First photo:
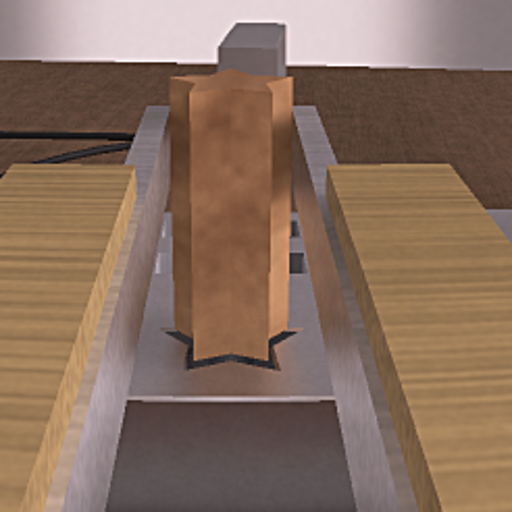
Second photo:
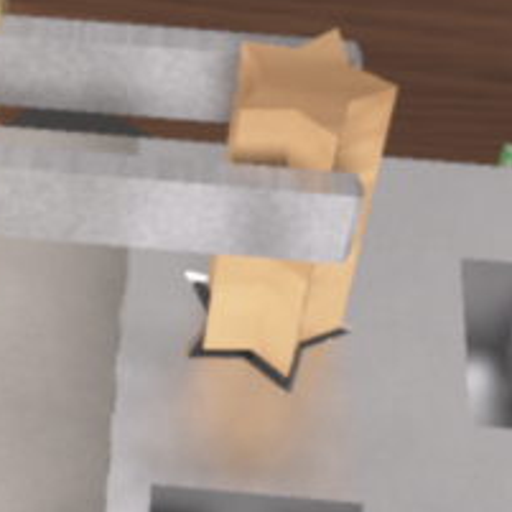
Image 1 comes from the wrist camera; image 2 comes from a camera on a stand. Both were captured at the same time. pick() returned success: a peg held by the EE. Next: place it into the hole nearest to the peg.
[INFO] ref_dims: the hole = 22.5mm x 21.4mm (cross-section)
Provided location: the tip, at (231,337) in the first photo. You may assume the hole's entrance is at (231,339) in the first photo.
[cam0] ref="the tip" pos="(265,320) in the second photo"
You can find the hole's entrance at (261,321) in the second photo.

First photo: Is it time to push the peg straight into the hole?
Yes. It's lined up and straight, so guide it straight in.
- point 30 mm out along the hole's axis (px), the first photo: (231,164)
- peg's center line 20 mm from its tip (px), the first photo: (231,224)
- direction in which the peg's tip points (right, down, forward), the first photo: [0.00, 0.97, 0.24]
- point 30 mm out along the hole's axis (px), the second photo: (291,159)
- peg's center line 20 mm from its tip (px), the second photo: (285,216)
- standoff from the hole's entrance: 0.2 mm
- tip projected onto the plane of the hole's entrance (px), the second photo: (265,321)
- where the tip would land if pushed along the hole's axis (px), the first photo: (231,338)
